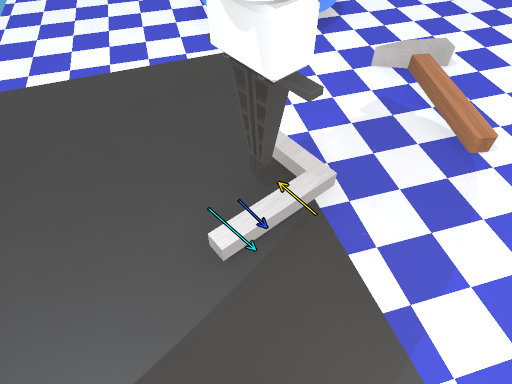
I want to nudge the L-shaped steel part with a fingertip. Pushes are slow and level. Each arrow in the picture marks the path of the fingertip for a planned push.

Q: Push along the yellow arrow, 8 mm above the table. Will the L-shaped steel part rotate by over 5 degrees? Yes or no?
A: No

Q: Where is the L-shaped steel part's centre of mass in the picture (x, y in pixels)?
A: (279, 183)
